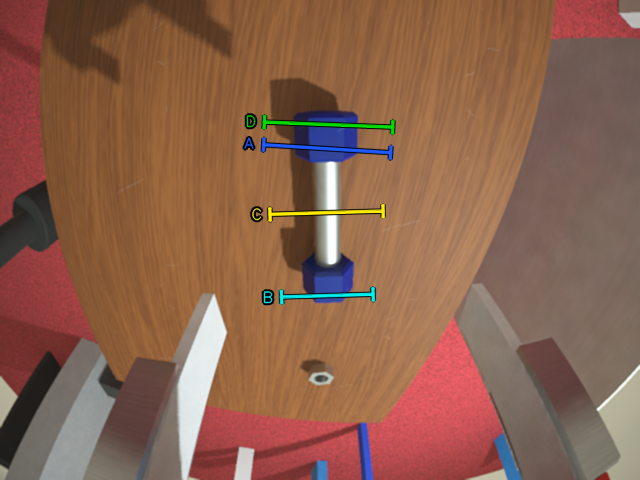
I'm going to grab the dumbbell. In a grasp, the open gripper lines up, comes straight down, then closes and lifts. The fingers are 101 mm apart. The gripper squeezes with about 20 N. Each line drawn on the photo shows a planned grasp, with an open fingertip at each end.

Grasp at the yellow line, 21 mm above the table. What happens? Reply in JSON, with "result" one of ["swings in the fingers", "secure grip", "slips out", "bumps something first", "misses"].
{"result": "secure grip"}
